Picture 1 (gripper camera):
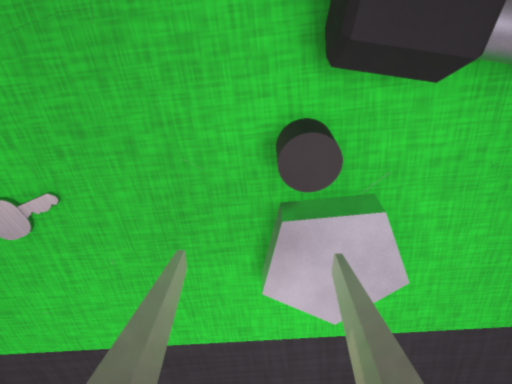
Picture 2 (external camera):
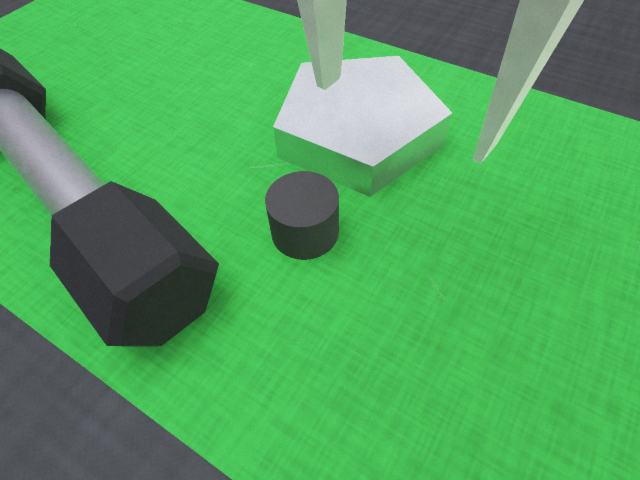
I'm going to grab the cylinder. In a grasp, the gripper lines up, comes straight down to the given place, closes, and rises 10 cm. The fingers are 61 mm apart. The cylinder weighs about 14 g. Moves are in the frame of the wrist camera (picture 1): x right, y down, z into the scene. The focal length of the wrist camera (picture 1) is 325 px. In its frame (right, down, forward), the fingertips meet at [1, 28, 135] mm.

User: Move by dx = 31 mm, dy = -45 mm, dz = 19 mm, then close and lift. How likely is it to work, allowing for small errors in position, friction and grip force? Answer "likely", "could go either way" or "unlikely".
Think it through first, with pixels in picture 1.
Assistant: Open fingertips: [259, 156] and [388, 158]
Their height above the table: 15 mm
Way in: clear.
The fingers overlap it by 7 mm from their tips.
Width at the pads: 29 mm
Once gripped, the pads press on it head-on.
Weight: about 14 g
Center of mass: [307, 154], 0 mm horizontally from the middle of where it's gripped
The pads can hold that.
Answer: likely
